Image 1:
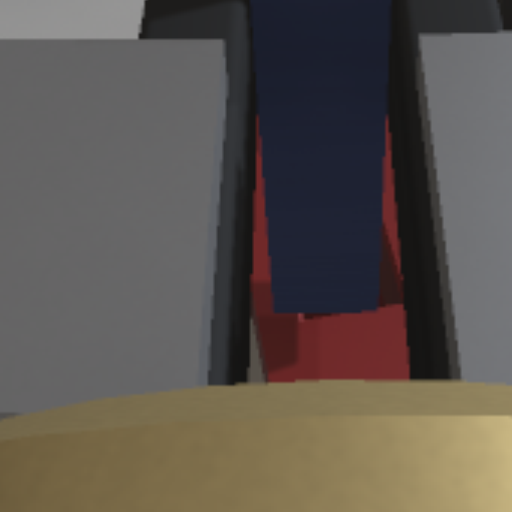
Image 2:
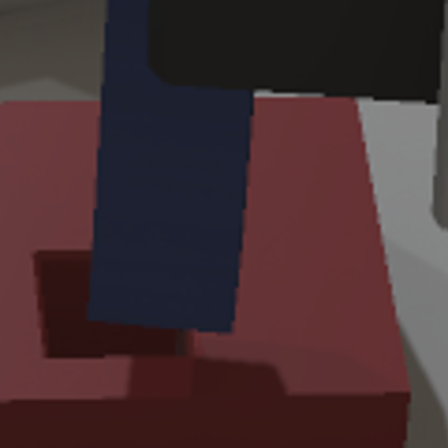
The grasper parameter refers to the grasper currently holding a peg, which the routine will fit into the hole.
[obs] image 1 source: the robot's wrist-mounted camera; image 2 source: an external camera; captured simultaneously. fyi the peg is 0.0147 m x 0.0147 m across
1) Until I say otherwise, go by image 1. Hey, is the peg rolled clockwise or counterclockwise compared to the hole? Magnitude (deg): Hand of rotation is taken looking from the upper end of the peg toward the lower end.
10° clockwise
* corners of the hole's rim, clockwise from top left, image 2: (38, 255), (182, 252), (196, 351), (49, 354)

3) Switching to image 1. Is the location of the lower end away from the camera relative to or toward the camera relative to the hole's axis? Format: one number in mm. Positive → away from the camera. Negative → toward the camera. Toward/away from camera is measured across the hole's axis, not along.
-5

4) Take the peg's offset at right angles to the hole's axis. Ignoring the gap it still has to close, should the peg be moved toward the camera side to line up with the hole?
No
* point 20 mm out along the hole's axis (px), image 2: (126, 154)
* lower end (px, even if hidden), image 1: (324, 273)

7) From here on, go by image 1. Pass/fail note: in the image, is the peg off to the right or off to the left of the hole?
Off to the left
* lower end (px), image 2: (165, 282)
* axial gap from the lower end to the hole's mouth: 6 mm
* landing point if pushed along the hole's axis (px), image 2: (162, 326)
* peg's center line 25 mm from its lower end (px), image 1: (322, 162)
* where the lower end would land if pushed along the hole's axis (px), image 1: (325, 296)
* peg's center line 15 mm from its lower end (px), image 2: (173, 170)
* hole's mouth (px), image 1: (343, 269)
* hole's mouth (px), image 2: (116, 302)
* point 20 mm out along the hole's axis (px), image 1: (343, 186)
